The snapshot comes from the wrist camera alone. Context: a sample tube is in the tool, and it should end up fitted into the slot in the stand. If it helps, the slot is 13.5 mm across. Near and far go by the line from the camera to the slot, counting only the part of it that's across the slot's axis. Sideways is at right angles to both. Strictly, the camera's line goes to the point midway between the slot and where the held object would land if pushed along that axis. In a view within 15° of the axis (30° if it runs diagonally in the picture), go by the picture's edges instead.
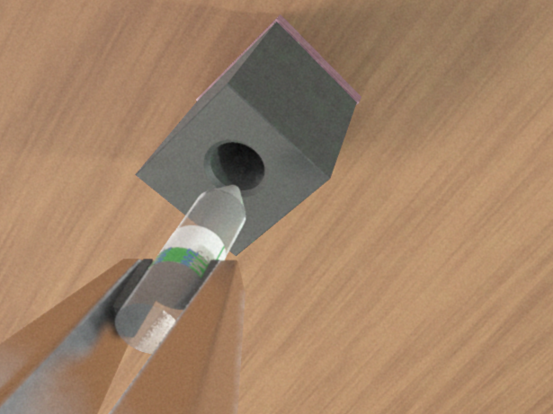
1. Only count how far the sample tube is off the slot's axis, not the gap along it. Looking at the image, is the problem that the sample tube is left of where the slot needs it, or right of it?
It's right of it.

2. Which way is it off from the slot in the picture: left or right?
Right

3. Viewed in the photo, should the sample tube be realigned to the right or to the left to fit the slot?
Left
